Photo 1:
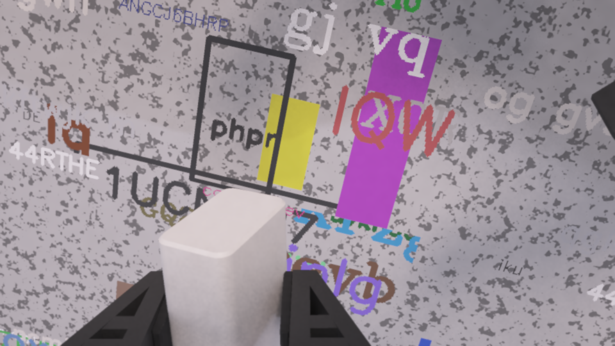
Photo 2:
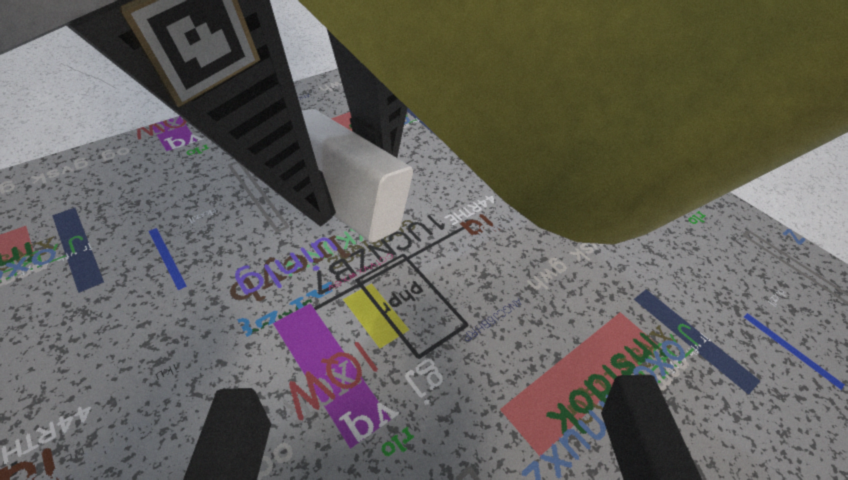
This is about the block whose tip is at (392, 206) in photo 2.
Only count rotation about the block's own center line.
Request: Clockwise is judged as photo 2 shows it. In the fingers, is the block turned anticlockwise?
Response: no

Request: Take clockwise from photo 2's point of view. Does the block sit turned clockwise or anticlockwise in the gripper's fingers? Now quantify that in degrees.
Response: 24° clockwise

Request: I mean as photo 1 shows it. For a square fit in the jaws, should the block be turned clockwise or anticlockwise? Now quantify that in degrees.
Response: 24° anticlockwise

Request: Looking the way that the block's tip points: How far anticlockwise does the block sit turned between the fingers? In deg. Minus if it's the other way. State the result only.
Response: 24
